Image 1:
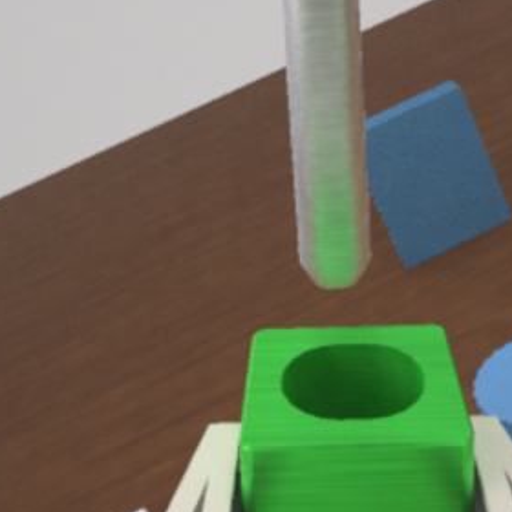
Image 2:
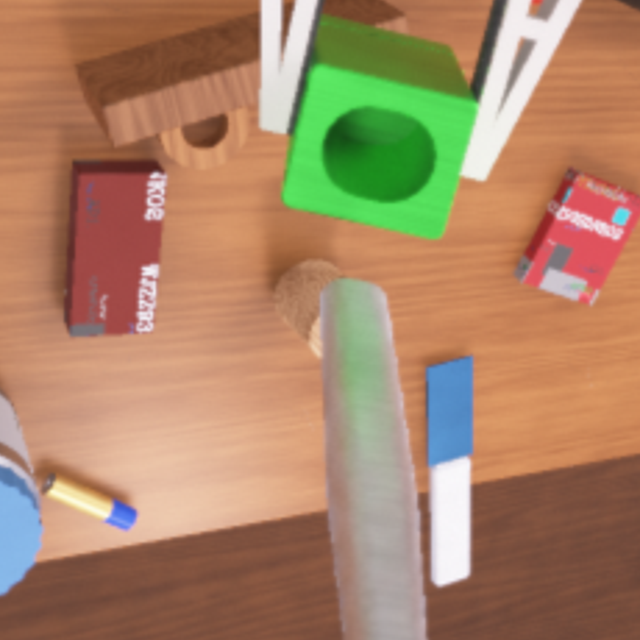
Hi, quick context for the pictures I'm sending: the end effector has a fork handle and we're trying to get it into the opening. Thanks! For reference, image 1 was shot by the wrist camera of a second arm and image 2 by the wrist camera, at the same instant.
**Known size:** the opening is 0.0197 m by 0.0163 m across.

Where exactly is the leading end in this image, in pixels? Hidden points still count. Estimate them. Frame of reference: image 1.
[336, 280]
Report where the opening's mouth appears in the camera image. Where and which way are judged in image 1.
[352, 378]
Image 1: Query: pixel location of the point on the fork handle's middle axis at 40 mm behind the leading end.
[323, 46]
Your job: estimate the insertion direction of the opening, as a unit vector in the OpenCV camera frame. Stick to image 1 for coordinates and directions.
[0.02, 0.97, 0.26]
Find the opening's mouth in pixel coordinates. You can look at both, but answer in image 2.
[378, 155]
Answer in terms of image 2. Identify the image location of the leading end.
[352, 292]
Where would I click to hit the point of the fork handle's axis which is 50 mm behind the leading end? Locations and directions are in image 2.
[366, 446]
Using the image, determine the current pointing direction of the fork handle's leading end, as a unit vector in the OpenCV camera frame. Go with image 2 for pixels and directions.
[-0.07, -0.40, 0.91]
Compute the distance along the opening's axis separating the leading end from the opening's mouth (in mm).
0.6 mm
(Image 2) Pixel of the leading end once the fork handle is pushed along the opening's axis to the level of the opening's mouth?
[352, 291]
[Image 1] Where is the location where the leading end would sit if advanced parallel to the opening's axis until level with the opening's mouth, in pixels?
[336, 283]
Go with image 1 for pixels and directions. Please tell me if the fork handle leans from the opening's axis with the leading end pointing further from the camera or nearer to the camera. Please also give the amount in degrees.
Nearer, 1°
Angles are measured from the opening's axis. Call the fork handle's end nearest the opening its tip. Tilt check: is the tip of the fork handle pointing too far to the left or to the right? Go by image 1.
right
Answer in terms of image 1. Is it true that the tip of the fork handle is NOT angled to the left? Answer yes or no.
yes
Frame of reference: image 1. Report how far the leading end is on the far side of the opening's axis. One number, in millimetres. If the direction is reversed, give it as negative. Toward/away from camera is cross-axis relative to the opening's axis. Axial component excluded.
25.3
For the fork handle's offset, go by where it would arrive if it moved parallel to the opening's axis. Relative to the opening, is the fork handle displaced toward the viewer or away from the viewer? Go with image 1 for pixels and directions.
Away from the viewer
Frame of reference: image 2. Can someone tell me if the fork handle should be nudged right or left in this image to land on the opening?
It should be nudged right.
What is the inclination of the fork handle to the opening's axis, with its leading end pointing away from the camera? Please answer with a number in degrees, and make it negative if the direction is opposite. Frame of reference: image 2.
-2
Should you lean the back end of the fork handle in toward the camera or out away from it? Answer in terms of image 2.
toward
